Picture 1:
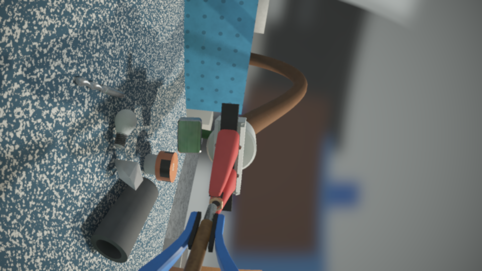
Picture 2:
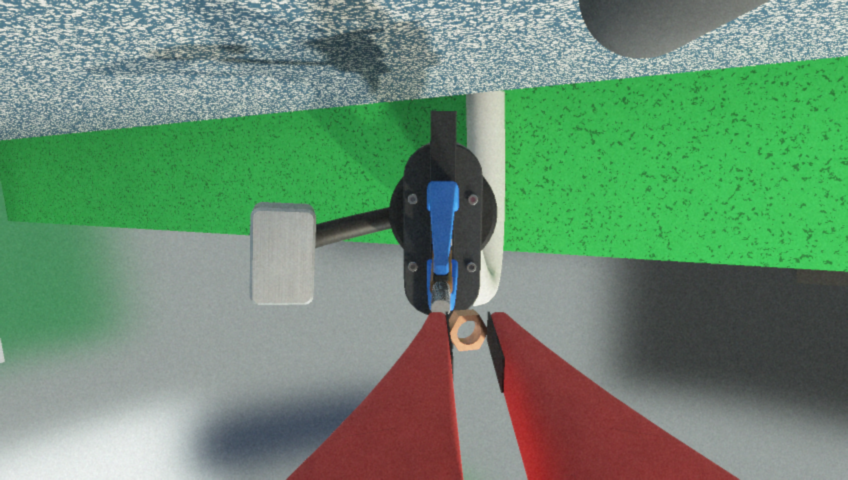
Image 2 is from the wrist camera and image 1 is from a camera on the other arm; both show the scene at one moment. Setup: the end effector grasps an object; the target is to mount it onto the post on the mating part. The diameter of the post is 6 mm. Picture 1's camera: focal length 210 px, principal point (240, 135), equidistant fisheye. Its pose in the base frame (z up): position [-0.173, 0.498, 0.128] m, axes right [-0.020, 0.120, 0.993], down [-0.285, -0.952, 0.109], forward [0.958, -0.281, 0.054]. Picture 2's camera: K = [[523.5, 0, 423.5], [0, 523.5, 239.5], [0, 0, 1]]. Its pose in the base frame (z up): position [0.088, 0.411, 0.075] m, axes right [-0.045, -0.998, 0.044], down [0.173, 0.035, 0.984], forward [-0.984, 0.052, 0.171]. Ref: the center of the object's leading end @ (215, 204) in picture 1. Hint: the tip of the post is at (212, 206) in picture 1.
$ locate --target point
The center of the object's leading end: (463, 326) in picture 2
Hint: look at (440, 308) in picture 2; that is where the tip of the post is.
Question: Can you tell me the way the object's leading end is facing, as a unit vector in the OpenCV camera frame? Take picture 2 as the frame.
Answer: [-0.24, -0.18, 0.96]
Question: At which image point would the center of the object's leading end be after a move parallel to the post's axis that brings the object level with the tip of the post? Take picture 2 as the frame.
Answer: (462, 310)
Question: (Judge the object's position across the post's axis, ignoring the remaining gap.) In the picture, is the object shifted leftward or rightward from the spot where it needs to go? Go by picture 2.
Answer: It's shifted rightward.
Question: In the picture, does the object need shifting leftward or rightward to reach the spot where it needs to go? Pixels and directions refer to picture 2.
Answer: It needs shifting leftward.
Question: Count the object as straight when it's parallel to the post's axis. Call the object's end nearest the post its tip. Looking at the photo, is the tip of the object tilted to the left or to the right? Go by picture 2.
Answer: To the left.
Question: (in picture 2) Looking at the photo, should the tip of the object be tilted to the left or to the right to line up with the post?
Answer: To the right.
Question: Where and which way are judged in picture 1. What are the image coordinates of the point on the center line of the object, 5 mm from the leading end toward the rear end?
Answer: (216, 202)
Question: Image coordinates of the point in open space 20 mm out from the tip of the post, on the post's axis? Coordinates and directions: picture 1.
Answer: (217, 191)
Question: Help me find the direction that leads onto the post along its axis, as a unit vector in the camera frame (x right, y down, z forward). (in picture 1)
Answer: [-0.07, 0.27, -0.96]
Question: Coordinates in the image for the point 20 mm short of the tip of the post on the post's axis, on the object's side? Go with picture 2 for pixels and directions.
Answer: (439, 338)
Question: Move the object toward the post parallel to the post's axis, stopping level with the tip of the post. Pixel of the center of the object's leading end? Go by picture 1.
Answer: (212, 214)
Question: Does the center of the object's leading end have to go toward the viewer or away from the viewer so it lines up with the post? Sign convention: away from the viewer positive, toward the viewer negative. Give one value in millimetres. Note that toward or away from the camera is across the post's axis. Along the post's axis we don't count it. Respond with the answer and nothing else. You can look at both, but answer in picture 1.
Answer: -6.1
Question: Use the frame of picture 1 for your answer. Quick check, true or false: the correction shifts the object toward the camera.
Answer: True
